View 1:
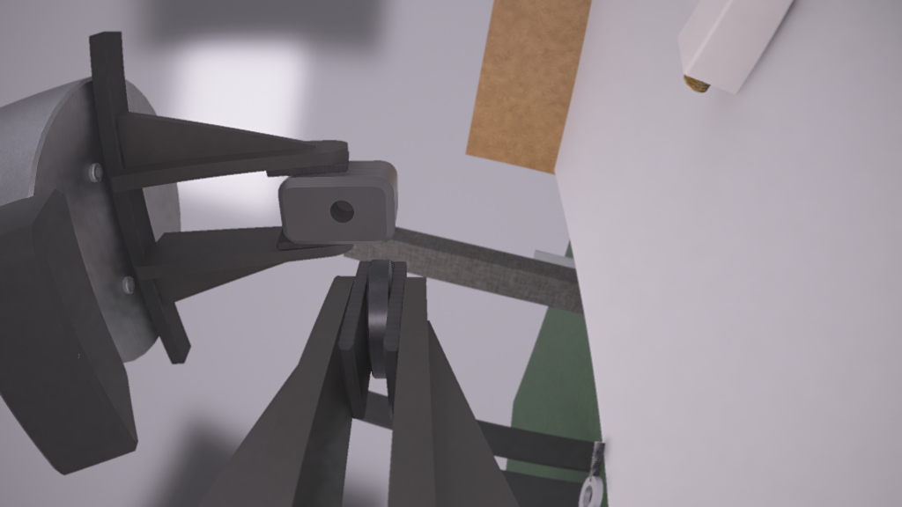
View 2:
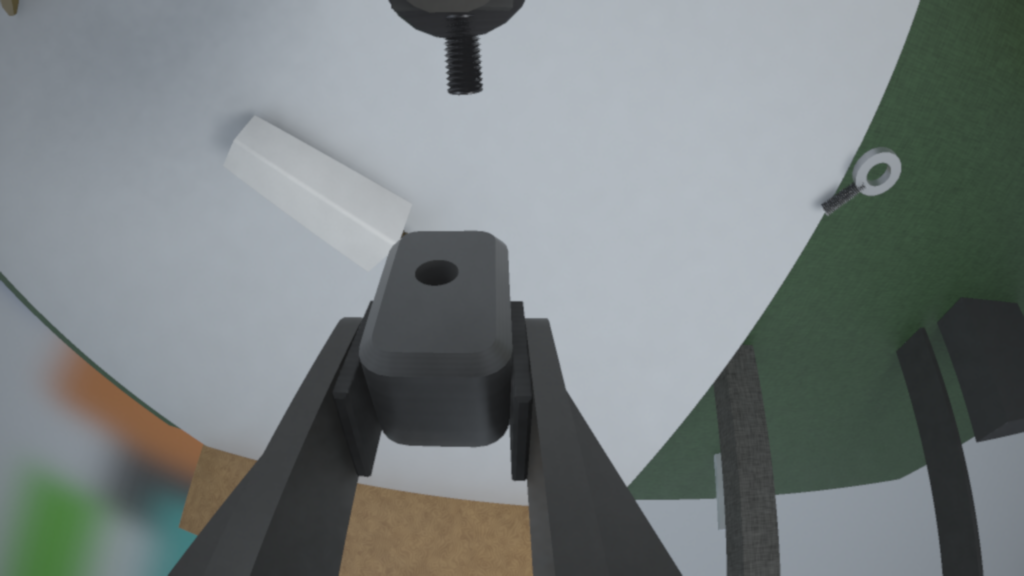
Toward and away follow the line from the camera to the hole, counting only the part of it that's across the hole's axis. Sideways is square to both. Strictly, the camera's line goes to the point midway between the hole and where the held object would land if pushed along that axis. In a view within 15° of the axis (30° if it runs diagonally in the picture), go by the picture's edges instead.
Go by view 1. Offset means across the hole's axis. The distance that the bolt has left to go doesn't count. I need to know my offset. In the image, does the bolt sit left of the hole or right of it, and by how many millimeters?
Right of it, 13 mm

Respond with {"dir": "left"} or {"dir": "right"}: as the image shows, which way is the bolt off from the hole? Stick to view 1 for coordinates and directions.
{"dir": "right"}

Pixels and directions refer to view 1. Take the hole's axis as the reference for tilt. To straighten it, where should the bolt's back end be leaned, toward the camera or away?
It should be leaned away from the camera.

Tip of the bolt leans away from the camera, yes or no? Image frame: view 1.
Yes
